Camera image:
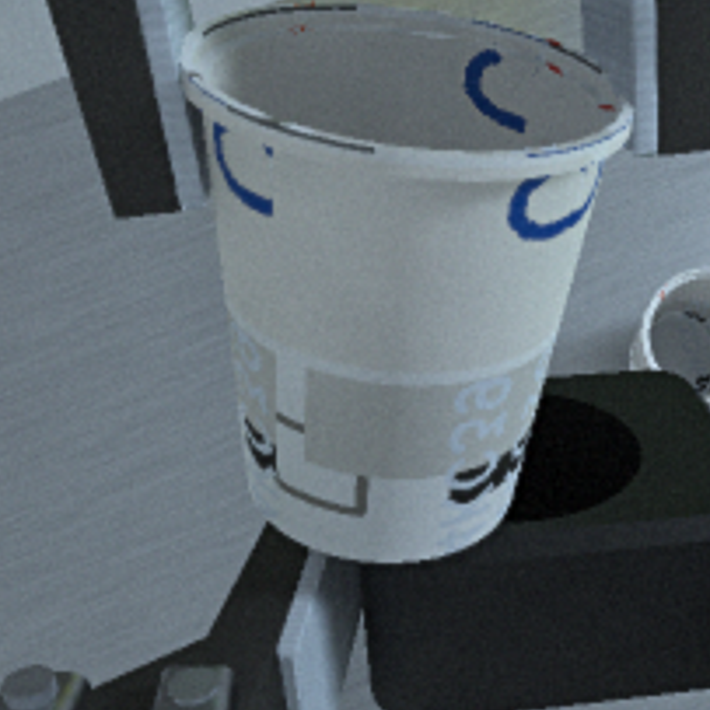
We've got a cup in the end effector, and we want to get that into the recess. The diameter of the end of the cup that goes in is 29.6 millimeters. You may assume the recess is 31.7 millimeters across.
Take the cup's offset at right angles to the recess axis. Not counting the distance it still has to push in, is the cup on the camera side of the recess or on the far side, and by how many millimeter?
On the camera side, 8.8 mm.
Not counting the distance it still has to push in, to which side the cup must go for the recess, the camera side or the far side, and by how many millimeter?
To the far side, 8.8 mm.
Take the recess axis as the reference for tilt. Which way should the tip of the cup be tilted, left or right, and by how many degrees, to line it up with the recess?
Right, 7 degrees
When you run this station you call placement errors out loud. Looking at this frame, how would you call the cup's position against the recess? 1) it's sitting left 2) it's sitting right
1
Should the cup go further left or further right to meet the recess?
right
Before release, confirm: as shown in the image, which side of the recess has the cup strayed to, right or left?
Left
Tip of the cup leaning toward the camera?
No
